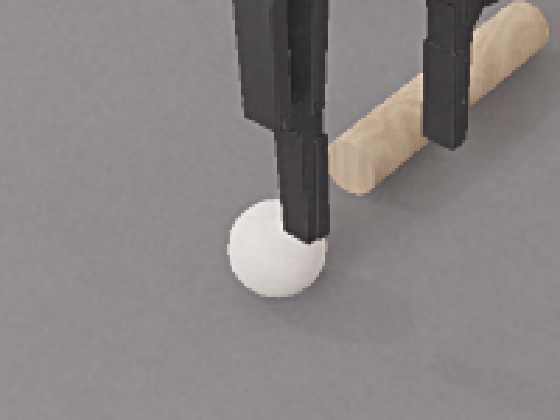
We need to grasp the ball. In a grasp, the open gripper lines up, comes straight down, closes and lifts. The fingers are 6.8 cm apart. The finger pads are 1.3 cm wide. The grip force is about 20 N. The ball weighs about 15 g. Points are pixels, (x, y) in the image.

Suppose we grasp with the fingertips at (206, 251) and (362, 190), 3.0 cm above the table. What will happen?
It slips out of the fingers as they lift.
